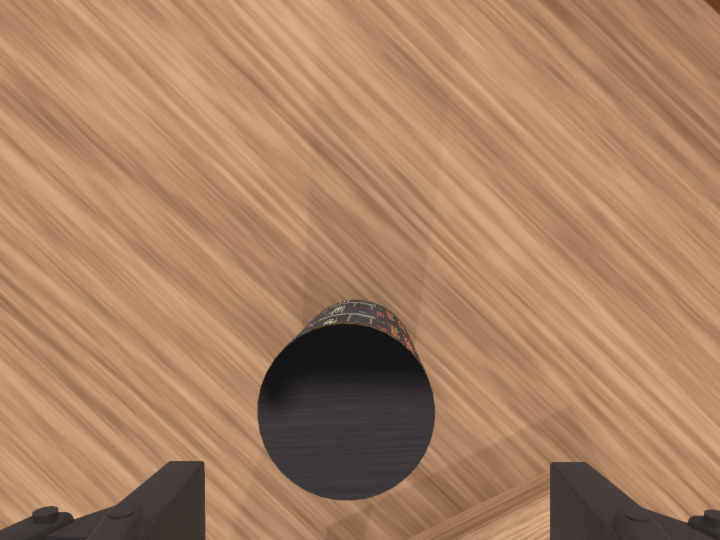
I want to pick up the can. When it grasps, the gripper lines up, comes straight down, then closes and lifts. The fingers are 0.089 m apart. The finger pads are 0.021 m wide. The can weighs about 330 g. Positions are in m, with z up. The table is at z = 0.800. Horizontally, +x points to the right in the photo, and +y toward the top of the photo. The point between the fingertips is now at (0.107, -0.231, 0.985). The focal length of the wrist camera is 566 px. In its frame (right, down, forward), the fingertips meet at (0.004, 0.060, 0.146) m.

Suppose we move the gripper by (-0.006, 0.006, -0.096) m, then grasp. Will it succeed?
Yes.
